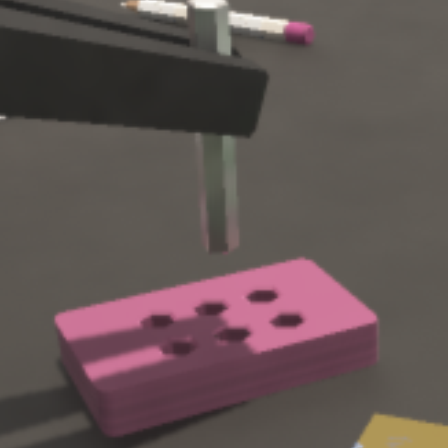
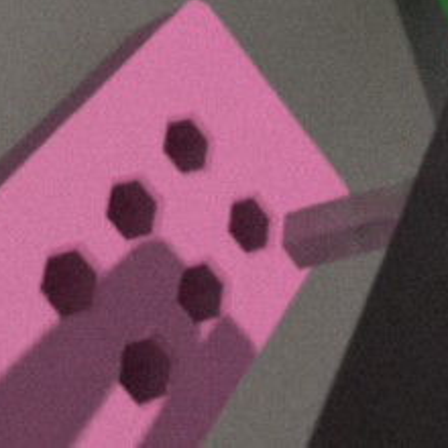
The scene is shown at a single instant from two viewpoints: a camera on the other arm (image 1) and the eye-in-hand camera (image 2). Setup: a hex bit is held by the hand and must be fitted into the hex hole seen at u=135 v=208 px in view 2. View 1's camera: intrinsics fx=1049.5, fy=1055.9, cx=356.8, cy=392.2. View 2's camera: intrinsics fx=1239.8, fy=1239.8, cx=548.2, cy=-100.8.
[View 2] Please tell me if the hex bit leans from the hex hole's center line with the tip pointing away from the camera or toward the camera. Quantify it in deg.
toward, 2°
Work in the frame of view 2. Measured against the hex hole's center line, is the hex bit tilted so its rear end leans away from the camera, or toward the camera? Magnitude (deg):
away, 2°
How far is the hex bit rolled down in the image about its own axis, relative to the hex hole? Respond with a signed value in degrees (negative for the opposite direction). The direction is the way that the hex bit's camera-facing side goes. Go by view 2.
1
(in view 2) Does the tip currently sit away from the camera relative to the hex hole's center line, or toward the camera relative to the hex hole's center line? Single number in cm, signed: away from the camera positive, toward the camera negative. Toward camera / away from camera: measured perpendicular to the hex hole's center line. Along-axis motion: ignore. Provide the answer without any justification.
0.42
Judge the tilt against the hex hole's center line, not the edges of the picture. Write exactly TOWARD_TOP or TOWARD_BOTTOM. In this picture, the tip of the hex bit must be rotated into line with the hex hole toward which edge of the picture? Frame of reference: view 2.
TOWARD_BOTTOM
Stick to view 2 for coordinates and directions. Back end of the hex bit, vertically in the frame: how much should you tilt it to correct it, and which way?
4°, up
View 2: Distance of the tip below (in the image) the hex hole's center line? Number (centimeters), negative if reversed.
0.92
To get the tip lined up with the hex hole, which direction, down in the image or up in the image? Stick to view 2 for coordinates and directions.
up
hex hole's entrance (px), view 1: (210, 306)
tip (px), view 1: (220, 247)
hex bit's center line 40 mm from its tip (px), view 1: (208, 25)
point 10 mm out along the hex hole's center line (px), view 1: (205, 260)
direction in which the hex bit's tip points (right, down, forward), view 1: [-0.03, 0.82, 0.58]
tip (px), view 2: (299, 238)
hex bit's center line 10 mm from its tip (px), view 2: (375, 218)
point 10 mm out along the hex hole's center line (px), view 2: (198, 182)
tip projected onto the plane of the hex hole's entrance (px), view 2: (191, 278)
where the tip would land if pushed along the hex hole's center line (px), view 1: (228, 327)
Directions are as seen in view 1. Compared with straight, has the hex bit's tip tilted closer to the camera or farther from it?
Farther from the camera.
